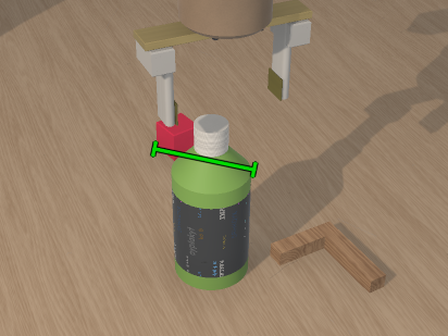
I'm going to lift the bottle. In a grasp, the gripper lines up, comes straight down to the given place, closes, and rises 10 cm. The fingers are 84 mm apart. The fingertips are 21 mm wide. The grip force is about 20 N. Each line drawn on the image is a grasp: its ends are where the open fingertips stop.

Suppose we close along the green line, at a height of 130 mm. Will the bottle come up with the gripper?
No.
